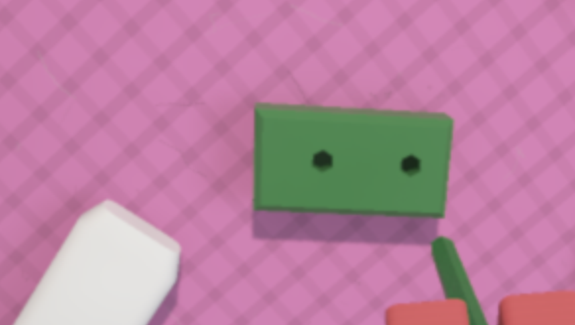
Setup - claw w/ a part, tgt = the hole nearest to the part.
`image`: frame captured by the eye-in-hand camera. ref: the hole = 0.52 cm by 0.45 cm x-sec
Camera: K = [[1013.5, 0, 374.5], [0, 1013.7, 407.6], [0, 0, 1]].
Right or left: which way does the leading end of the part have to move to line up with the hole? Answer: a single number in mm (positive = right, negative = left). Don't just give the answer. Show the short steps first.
Leading end at (441, 247), hole at (410, 165)
Gap along the axis ≈ 44.0 mm
Pushed straight in, it lands at (407, 196)
Its miss has a component of 2.9 px left
Scale that way ≈ 4.36 px/mm
Offset = 2.9 / 4.36 = 0.7 mm
=> 0.7
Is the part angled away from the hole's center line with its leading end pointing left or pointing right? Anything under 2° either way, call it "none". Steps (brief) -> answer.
Leading end at (441, 247)
30 mm back along its center line: (458, 292)
If it were straight, that would be at (475, 296)
The difference has a component of 16.5 px left
At about 6.06 px/mm, that's 16.5 / 6.06 = 2.7 mm
Its tail end leans asin(2.7 / 30) = 5° that way, so its leading end points right
=> right
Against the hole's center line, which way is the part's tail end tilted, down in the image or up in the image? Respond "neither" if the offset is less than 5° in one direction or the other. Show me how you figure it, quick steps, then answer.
Leading end at (441, 247)
30 mm back along its center line: (458, 292)
If it were straight, that would be at (475, 296)
The difference has a component of 4.3 px up in the image
At about 5.91 px/mm, that's 4.3 / 5.91 = 0.7 mm
Its tail end leans asin(0.7 / 30) = 1° that way, so its leading end points down in the image
=> neither
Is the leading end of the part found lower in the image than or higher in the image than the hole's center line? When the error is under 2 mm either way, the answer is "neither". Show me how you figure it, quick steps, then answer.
Leading end at (441, 247), hole at (410, 165)
Gap along the axis ≈ 44.0 mm
Pushed straight in, it lands at (407, 196)
Its miss has a component of 30.6 px down in the image
Scale that way ≈ 4.42 px/mm
Offset = 30.6 / 4.42 = 6.9 mm
=> lower
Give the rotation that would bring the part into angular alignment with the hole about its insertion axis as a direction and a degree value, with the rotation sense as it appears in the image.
clockwise 8 deg
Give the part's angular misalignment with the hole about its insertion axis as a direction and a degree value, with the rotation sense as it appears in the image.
anticlockwise 8 deg
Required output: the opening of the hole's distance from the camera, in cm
23.5 cm
